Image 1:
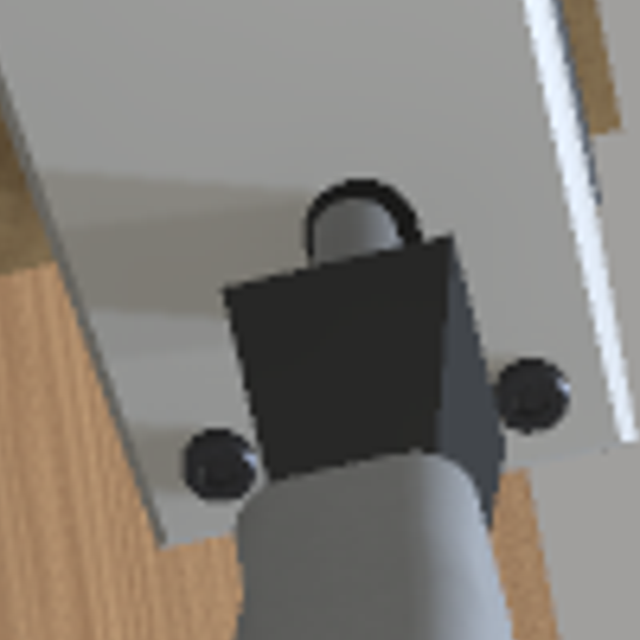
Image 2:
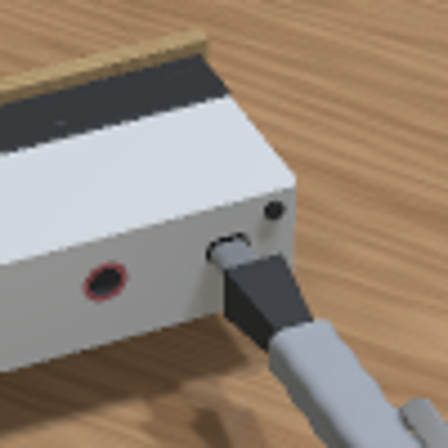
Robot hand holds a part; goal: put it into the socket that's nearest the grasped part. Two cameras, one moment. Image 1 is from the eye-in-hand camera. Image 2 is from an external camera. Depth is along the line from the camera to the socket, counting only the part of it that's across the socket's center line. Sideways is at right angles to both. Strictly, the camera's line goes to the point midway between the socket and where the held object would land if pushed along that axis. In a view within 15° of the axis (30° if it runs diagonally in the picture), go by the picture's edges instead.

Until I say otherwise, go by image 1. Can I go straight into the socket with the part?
Yes. It's lined up and straight, so slide it straight in.

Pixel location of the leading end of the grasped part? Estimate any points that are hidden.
(363, 264)

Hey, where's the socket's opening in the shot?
(369, 262)

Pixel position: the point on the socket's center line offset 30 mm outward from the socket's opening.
(382, 548)

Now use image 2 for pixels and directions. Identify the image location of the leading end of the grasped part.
(227, 250)

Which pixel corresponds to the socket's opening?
(227, 248)

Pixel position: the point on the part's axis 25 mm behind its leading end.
(281, 322)

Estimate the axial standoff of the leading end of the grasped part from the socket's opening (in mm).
0.2

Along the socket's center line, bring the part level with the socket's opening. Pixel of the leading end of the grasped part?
(227, 250)

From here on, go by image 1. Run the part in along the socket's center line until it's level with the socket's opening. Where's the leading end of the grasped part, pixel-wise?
(362, 263)
